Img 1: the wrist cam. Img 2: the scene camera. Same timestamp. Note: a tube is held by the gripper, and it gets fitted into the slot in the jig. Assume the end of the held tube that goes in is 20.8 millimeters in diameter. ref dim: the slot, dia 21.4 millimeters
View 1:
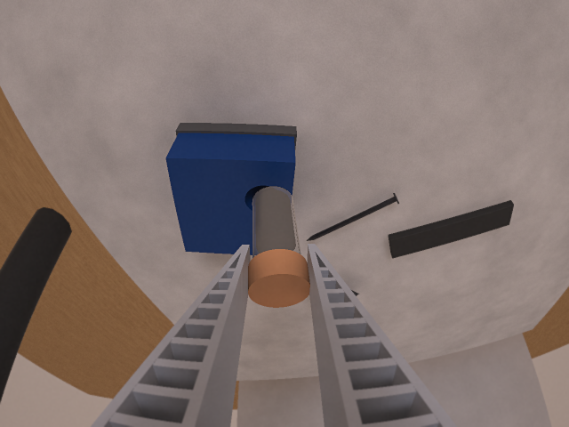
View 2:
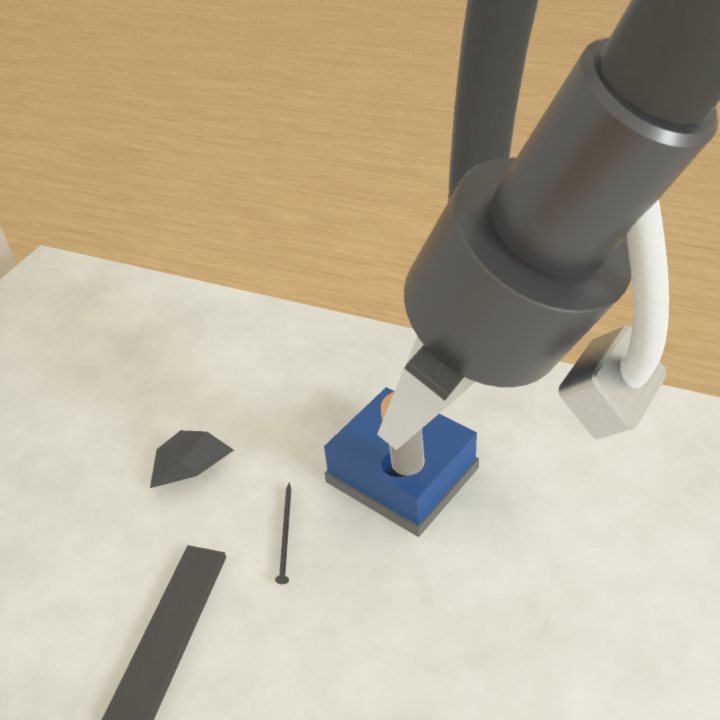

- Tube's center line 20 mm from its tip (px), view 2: (405, 443)
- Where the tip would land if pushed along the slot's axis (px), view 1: (273, 183)
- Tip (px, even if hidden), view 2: (408, 462)
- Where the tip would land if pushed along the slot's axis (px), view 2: (408, 477)
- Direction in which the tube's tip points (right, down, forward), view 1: [-0.08, -0.69, 0.72]
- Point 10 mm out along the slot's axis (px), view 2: (397, 454)
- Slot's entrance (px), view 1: (263, 200)
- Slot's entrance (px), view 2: (397, 464)
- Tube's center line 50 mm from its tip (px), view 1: (278, 283)
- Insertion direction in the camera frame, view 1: [-0.01, -0.69, 0.73]
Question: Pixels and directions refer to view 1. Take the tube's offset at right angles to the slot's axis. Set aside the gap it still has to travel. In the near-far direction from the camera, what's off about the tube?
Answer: It's too near the camera.
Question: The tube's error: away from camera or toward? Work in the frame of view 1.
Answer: Toward the camera.
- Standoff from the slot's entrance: 1.43 cm
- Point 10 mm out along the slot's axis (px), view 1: (262, 212)
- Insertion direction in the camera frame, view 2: [0.06, 0.73, 0.68]
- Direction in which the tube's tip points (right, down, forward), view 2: [0.10, 0.69, 0.71]
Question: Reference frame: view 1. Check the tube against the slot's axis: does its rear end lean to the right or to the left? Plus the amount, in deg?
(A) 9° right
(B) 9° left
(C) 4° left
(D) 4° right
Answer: D
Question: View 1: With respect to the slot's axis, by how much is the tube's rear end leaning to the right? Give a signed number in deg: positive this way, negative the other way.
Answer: +4
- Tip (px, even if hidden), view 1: (272, 201)
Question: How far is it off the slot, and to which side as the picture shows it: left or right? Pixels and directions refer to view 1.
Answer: 4.8 mm to the right
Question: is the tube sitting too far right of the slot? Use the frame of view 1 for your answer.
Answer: yes
